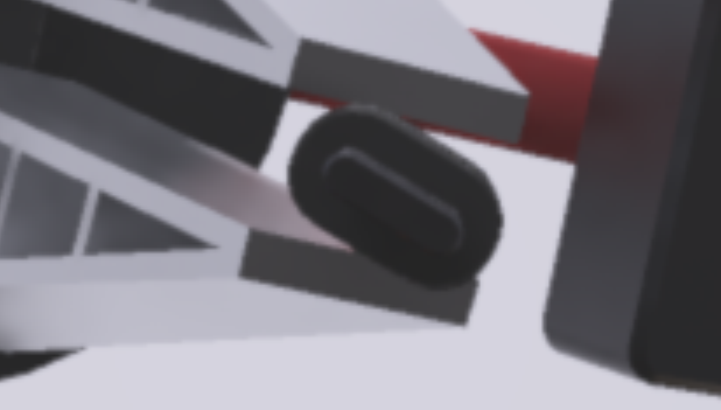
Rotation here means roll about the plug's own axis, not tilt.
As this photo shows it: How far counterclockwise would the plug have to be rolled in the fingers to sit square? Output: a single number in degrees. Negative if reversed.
16
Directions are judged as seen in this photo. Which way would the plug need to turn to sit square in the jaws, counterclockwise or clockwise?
counterclockwise
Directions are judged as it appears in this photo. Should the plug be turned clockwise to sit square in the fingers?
no
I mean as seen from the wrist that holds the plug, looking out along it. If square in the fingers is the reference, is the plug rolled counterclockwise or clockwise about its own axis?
counterclockwise
